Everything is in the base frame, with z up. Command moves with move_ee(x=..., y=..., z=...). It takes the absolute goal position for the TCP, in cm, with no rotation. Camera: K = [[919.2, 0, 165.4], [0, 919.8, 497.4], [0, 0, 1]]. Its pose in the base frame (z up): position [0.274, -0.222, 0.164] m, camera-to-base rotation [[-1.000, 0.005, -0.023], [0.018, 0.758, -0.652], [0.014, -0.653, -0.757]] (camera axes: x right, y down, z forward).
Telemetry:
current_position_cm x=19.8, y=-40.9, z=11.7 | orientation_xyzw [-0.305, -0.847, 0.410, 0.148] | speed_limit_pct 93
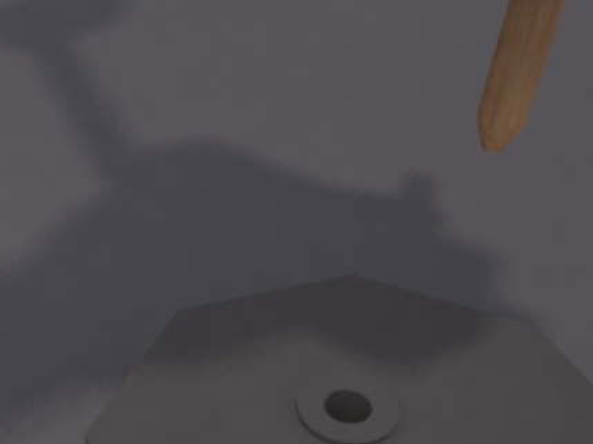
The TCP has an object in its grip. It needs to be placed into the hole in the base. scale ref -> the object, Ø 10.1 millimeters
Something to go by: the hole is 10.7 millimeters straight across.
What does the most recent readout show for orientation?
[-0.305, -0.847, 0.410, 0.148]
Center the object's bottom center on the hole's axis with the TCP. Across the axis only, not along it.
move_ee(x=22.7, y=-37.5, z=11.7)
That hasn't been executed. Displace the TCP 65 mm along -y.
move_ee(x=19.8, y=-47.4, z=11.7)
